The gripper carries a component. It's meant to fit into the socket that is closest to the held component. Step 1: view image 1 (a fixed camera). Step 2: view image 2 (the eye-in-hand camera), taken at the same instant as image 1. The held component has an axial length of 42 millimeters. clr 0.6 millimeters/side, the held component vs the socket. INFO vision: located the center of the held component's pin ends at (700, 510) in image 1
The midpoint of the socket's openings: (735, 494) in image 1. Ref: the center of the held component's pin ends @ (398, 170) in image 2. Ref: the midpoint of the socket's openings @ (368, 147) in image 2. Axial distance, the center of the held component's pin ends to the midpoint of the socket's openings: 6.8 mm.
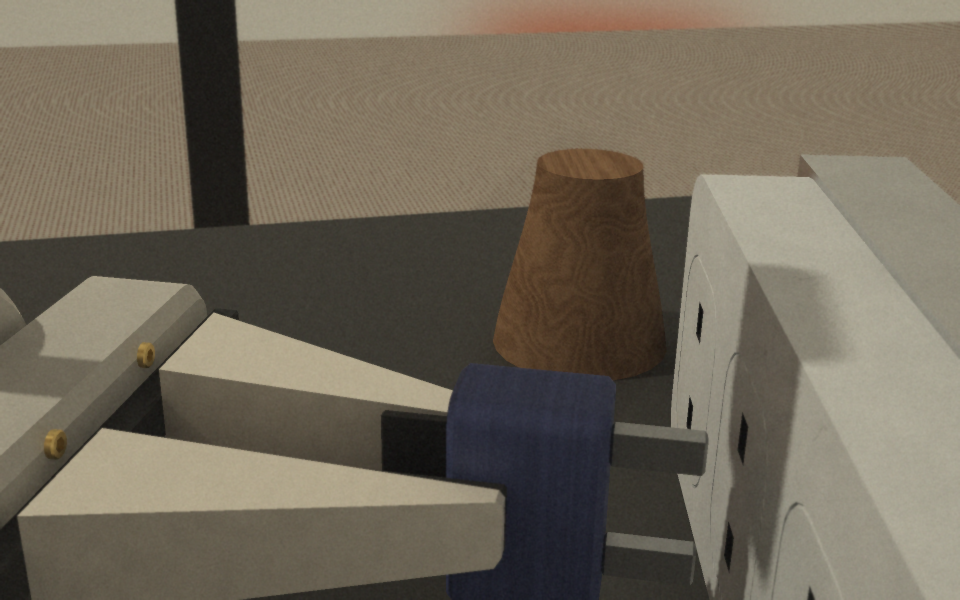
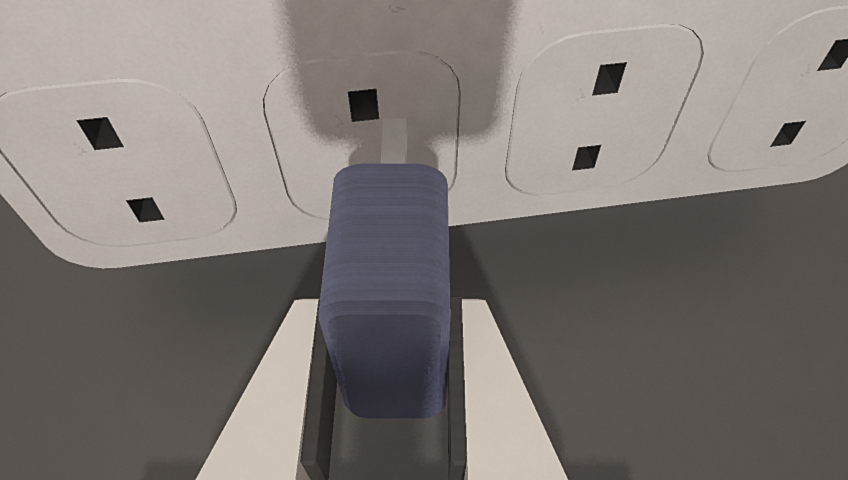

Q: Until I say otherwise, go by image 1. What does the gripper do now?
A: Swing the component's back end 5° down in the image and 8° towards the camera, pivoting on its leading end. Move the component 2.9 mm up in the image and 4.1 mm away from the camera. Then guide it straight in.
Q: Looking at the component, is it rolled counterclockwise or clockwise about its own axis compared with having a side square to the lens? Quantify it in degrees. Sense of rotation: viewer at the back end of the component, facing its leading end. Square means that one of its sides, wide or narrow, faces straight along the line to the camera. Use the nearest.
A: clockwise, 33°
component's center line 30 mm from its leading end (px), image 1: (524, 490)
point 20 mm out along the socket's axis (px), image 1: (619, 490)
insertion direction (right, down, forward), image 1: [1.00, 0.03, 0.00]
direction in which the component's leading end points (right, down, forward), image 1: [0.99, 0.09, -0.15]
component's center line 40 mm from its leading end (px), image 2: (390, 362)
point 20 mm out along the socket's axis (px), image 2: (379, 227)
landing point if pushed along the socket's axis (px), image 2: (393, 144)
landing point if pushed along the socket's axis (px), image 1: (741, 511)
